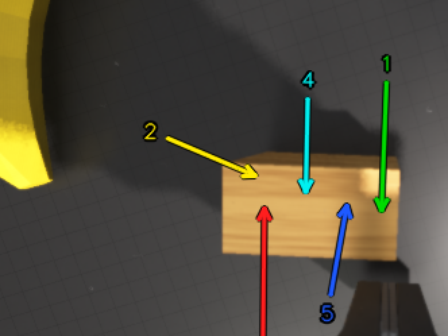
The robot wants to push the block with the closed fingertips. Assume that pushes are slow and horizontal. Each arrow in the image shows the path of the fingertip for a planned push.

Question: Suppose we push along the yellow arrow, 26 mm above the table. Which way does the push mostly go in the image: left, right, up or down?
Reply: right

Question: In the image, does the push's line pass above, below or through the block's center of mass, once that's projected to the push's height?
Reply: Through it

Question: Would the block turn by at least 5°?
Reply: No.
